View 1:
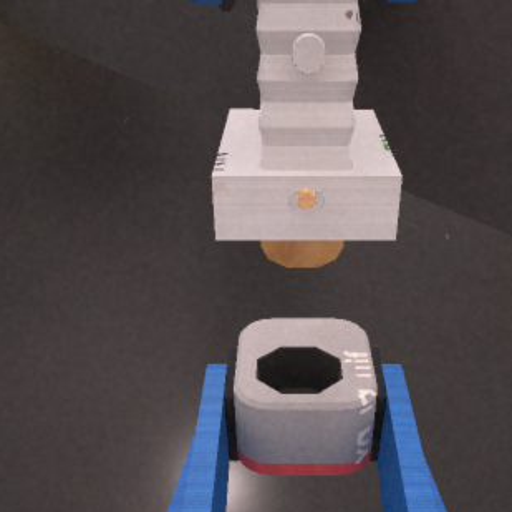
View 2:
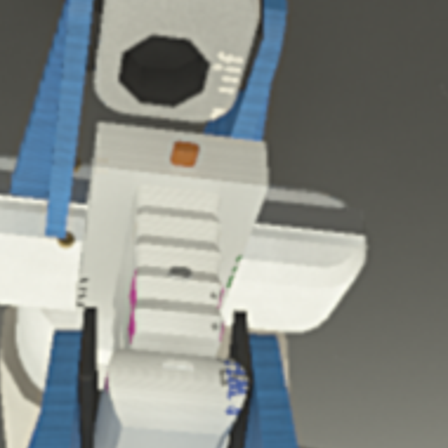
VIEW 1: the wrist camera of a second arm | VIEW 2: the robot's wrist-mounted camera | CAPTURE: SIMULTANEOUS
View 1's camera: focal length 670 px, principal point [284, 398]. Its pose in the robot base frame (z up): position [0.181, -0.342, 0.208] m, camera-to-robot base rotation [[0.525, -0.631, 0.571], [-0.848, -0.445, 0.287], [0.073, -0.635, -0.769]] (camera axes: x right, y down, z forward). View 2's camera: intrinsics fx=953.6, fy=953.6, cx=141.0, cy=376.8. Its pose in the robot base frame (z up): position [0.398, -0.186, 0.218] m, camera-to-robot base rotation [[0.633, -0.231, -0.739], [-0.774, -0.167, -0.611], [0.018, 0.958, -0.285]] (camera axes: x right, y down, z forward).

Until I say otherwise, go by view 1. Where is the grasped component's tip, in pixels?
[301, 253]
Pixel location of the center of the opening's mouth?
[299, 368]
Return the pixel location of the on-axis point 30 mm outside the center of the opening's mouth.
[301, 236]
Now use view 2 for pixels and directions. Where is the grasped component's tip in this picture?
[163, 168]
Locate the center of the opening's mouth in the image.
[163, 72]
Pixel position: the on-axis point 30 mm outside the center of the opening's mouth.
[162, 180]
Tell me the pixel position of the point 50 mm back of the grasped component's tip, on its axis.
[161, 391]
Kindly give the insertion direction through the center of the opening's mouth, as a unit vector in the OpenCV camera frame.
[0.02, -0.86, 0.52]
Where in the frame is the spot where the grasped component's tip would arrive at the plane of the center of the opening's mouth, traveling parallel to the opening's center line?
[164, 73]
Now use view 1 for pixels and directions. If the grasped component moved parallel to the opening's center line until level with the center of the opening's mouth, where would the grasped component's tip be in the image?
[300, 369]
